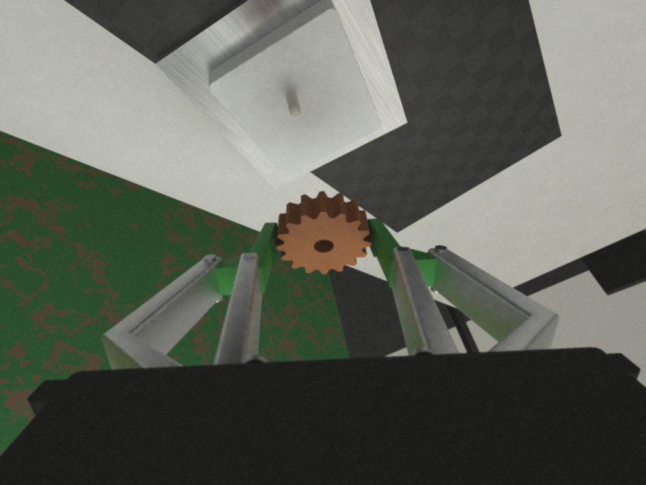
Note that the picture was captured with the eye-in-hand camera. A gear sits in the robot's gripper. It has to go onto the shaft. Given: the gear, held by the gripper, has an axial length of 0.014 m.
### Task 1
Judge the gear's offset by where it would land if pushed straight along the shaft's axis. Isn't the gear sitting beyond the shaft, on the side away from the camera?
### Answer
Yes

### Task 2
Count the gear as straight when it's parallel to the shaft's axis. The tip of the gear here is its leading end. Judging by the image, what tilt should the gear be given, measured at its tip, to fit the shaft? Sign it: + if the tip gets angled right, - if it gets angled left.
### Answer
-8.0°

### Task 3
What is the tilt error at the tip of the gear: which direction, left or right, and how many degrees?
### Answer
Right, 8.0°

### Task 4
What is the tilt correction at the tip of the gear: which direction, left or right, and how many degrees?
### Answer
Left, 8.0°

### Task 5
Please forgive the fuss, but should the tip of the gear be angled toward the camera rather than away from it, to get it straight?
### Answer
Yes

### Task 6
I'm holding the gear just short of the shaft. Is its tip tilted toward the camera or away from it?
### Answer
Away from the camera.

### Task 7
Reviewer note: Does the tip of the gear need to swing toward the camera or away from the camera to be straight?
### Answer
The tip needs to swing 8.8° toward the camera.

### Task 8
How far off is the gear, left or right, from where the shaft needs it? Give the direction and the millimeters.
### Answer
1.5 mm left
